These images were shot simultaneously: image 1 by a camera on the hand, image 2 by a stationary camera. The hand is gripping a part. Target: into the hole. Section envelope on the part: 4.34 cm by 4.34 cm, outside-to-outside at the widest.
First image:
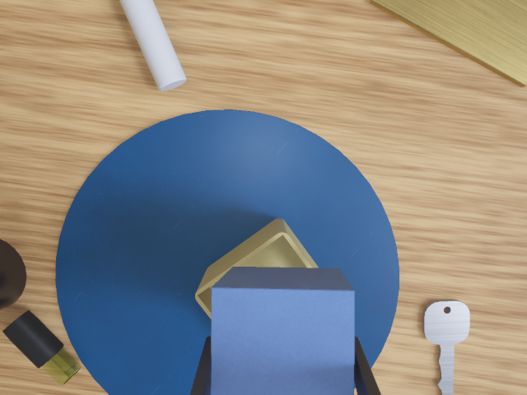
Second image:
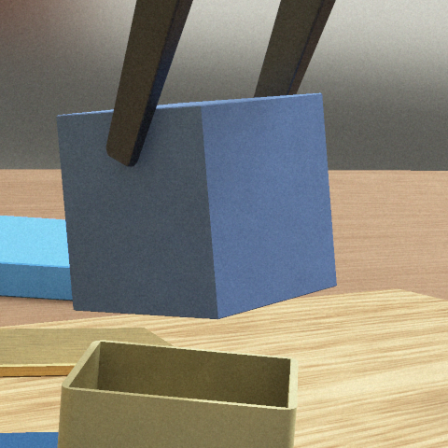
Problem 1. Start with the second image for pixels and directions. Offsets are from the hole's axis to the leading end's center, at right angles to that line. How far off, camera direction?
4.7 mm too far from the camera.
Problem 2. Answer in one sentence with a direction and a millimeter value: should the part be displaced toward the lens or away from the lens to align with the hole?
It should be displaced 4.7 mm toward the lens.
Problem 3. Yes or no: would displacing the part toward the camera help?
Yes
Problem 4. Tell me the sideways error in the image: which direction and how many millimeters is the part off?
Right, 3.1 mm
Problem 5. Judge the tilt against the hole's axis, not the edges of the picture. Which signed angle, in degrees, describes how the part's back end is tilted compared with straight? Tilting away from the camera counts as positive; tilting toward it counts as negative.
+1.6°
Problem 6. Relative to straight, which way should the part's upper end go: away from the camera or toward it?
Its upper end should go toward the camera.
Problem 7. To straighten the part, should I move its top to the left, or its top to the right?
Top to the right
